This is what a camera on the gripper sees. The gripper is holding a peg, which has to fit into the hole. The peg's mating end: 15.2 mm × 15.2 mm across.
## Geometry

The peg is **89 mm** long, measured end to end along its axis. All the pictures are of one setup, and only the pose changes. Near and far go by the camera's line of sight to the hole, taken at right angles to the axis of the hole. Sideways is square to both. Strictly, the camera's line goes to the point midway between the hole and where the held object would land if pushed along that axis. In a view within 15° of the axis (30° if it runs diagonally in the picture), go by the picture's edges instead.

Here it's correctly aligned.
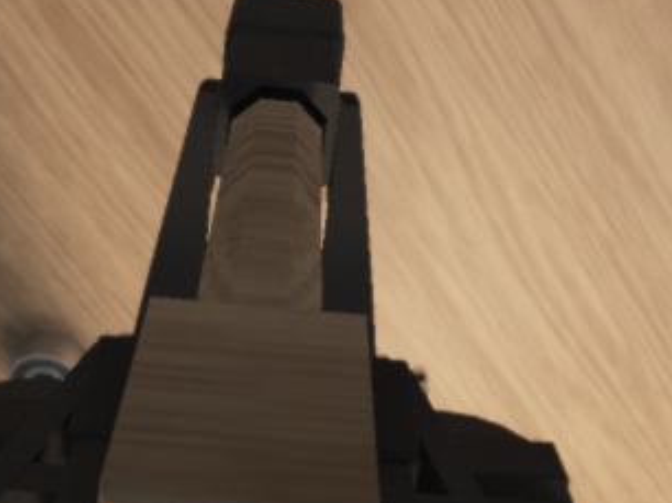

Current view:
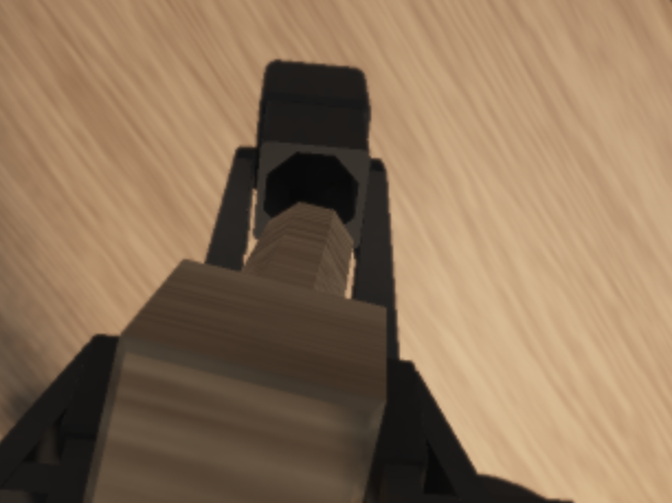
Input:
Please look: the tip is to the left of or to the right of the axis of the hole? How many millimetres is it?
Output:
left, 1 mm
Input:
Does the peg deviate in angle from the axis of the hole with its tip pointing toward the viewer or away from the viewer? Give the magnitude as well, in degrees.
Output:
away, 15 deg
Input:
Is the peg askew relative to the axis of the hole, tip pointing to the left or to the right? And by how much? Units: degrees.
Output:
right, 4 deg
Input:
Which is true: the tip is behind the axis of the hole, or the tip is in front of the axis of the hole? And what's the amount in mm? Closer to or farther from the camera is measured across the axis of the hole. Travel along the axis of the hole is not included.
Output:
behind, 4 mm

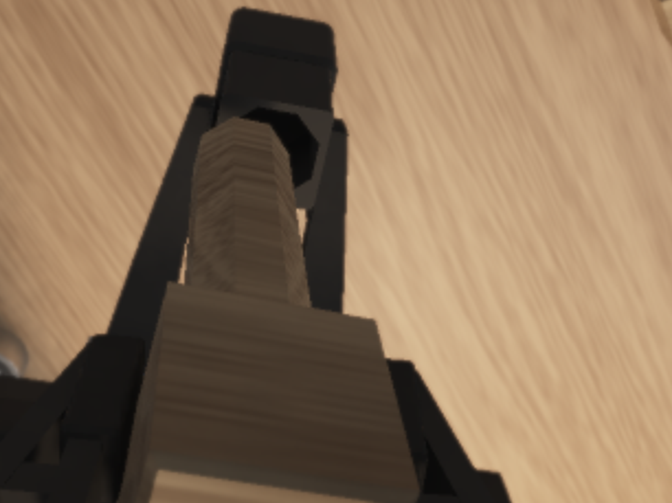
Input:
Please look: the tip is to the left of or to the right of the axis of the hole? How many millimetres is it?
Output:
left, 5 mm
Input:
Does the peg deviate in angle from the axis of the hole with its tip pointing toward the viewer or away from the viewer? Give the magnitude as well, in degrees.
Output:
away, 3 deg
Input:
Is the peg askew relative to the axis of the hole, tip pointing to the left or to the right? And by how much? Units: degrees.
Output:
left, 4 deg
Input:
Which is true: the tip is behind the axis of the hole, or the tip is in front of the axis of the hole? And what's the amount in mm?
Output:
in front, 1 mm

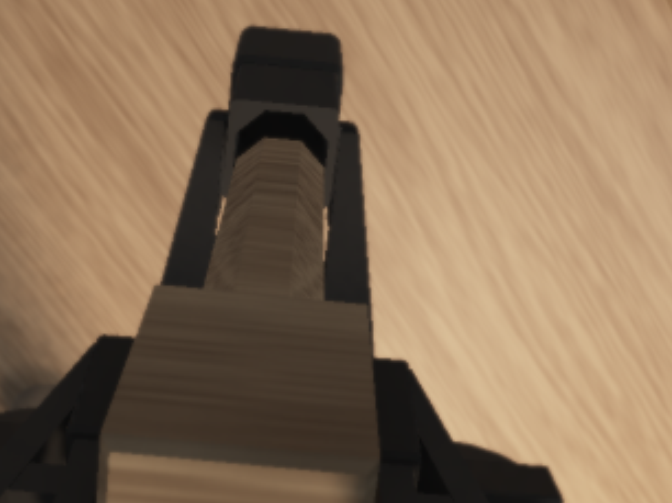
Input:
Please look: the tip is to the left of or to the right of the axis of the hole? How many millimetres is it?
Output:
0 mm
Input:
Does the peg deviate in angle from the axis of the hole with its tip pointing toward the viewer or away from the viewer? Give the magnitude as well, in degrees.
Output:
away, 3 deg
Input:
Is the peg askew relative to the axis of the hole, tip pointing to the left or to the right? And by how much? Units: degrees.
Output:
right, 1 deg
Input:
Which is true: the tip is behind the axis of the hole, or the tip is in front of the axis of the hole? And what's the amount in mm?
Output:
0 mm

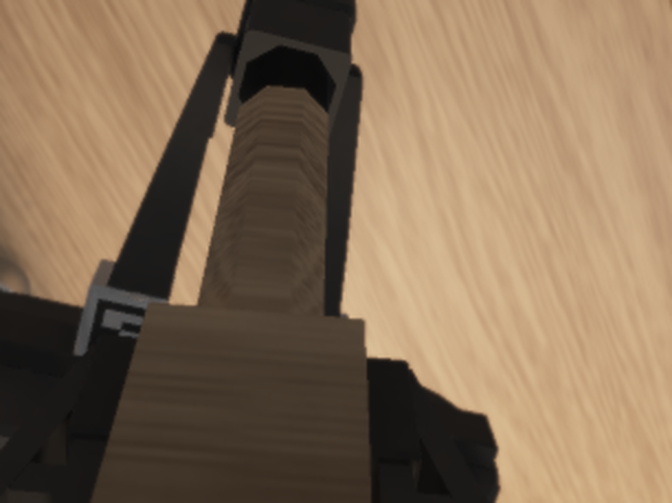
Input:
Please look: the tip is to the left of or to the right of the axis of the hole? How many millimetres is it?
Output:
0 mm
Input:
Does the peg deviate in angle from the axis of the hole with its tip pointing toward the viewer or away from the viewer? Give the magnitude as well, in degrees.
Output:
toward, 1 deg
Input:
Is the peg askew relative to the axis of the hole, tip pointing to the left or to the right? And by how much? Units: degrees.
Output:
0 deg
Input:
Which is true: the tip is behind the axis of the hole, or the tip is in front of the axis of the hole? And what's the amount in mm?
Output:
in front, 1 mm

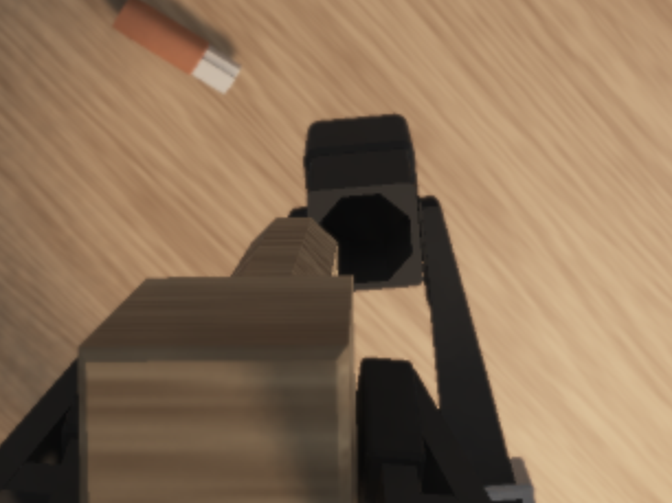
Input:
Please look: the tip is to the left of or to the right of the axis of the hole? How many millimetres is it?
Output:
left, 13 mm
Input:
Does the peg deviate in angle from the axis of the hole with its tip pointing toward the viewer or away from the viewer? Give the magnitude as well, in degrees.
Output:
away, 11 deg
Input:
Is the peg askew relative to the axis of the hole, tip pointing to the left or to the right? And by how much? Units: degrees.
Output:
right, 2 deg
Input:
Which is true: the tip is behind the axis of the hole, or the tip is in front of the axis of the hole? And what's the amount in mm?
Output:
behind, 1 mm

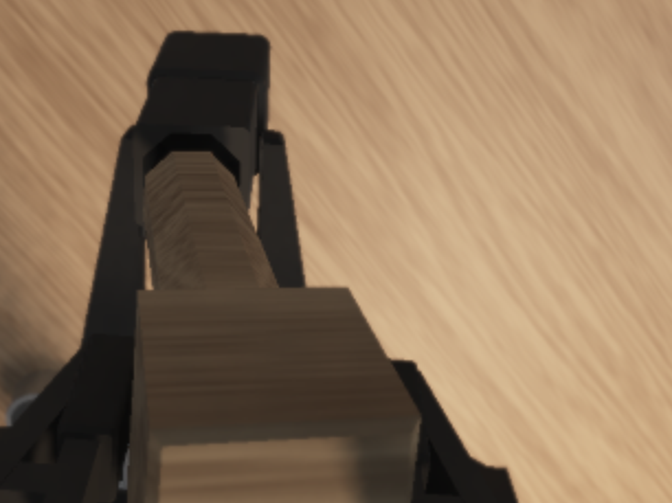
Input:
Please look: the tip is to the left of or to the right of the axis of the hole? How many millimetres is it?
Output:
0 mm
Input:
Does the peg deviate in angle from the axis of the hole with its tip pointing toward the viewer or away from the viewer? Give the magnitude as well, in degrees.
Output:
away, 11 deg
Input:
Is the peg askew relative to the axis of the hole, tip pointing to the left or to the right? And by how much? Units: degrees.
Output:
left, 10 deg
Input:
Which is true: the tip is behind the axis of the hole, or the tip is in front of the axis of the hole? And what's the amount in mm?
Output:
behind, 1 mm

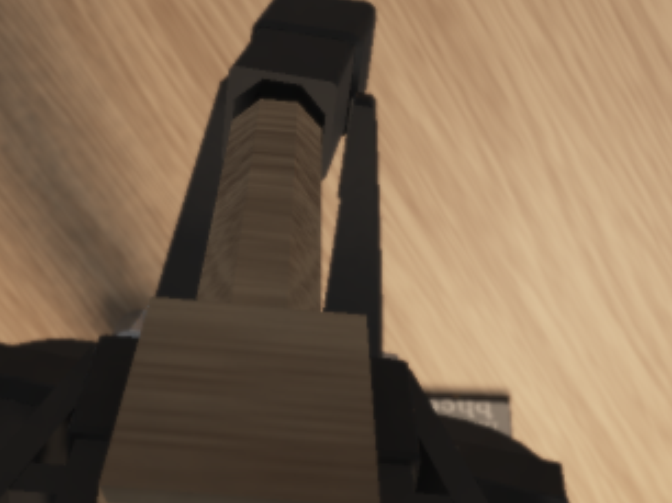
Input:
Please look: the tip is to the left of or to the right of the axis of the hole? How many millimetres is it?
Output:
right, 1 mm
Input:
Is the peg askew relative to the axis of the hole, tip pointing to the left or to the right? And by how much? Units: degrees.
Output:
left, 10 deg
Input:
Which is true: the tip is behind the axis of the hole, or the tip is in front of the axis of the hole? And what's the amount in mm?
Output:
in front, 3 mm
